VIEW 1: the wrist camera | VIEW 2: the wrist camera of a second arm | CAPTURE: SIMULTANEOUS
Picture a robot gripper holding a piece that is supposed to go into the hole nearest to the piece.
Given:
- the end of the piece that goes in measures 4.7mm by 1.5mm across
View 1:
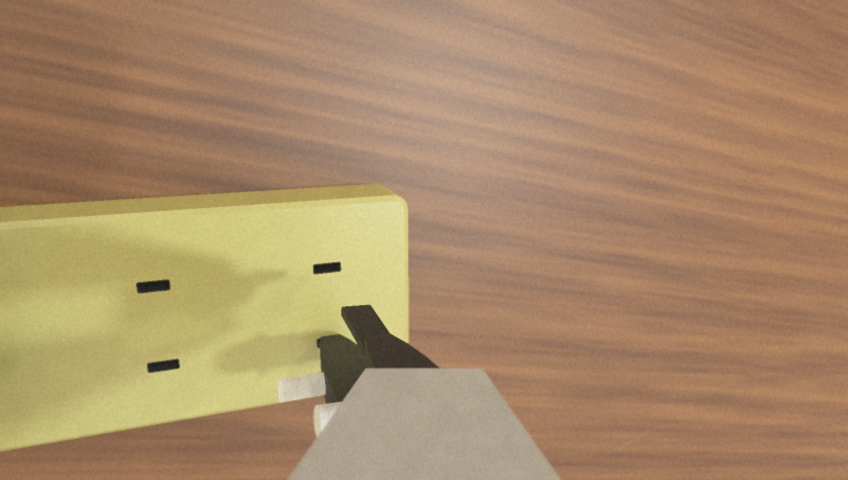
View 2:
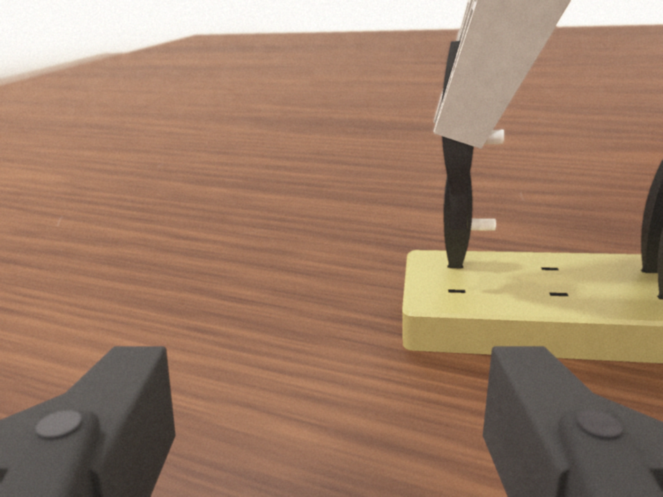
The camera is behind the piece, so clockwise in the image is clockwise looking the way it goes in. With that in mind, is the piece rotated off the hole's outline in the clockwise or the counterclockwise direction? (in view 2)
It's rotated off in the clockwise direction.
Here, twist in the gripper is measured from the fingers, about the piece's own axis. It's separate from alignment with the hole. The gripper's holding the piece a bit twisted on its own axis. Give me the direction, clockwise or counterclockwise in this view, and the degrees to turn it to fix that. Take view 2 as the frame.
Counterclockwise, 4°
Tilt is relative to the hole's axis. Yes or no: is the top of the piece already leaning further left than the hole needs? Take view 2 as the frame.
yes
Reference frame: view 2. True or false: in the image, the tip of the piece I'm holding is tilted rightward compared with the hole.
True
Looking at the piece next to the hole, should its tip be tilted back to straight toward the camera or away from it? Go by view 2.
Its tip should be tilted back away from the camera.
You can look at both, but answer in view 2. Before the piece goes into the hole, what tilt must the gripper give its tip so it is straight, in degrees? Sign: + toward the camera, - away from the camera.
-5°
